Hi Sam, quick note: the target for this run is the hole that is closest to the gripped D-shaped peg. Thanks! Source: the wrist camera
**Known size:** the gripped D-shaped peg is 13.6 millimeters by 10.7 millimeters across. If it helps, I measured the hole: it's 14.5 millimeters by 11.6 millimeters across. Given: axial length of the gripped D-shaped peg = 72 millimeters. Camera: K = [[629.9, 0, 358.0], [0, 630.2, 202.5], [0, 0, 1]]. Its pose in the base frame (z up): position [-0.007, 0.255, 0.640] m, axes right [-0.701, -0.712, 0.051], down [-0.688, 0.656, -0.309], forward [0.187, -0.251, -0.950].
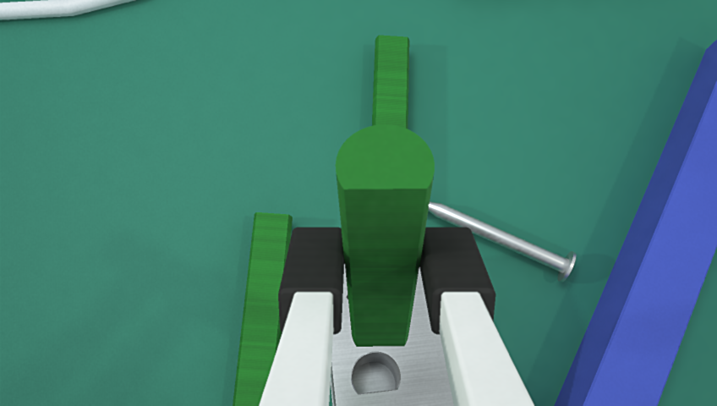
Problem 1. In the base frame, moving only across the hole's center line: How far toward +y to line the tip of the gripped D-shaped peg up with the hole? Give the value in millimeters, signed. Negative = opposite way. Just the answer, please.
0.5
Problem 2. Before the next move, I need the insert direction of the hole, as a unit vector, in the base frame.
[-0.10, 0.08, -0.99]
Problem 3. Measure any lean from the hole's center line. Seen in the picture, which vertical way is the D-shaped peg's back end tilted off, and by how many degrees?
Up, 4°
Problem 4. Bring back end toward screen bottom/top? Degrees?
Toward screen bottom, 4°
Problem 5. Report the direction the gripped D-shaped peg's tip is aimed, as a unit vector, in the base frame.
[-0.19, 0.09, -0.98]
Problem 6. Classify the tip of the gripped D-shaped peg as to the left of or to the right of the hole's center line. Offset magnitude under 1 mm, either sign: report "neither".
Left
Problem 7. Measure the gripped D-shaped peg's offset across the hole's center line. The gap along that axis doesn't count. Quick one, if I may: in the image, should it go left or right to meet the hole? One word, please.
right
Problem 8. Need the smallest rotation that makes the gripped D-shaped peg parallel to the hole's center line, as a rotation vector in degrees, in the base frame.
[-1, -5, 0]
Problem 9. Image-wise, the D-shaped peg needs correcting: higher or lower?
Lower
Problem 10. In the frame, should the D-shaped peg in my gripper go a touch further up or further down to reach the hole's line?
down
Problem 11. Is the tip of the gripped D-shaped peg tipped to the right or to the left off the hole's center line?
Right
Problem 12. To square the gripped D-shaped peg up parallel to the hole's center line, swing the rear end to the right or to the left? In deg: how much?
Right, 3 degrees
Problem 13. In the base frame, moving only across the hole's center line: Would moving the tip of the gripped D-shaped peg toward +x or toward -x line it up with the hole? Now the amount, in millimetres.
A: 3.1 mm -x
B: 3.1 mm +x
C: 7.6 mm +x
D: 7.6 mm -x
A
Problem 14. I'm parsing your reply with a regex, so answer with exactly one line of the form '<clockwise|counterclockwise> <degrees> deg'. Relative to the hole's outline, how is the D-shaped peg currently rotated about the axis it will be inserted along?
clockwise 7 deg
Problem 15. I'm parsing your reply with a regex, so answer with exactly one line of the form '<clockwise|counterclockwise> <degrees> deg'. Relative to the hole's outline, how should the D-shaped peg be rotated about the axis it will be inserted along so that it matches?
counterclockwise 7 deg
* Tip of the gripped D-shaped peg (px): [380, 330]
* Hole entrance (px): [375, 376]
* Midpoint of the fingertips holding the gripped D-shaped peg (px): [381, 246]
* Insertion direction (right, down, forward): [-0.04, 0.42, 0.90]
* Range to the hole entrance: 19.7 cm
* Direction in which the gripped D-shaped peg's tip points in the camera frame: [0.02, 0.49, 0.87]
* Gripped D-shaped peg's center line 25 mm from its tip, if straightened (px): [388, 300]
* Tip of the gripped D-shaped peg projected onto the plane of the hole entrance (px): [369, 368]
